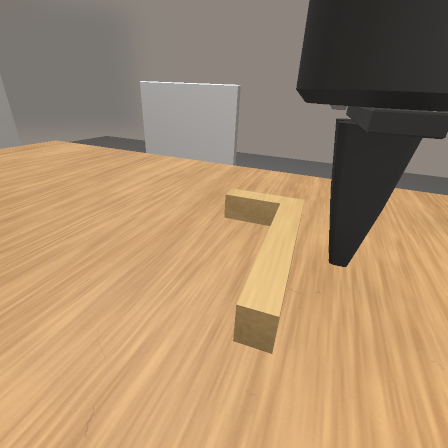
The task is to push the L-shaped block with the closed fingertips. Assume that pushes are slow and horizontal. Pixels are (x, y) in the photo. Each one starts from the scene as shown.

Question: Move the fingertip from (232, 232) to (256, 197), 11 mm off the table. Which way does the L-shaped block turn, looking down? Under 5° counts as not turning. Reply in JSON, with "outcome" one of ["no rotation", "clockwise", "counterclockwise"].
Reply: {"outcome": "clockwise"}

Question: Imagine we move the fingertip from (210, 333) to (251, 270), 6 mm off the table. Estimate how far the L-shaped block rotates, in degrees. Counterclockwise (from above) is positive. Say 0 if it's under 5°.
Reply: 0

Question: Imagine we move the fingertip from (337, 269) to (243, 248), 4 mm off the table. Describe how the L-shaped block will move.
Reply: It slides, and turns clockwise by about 20° (seen from above).
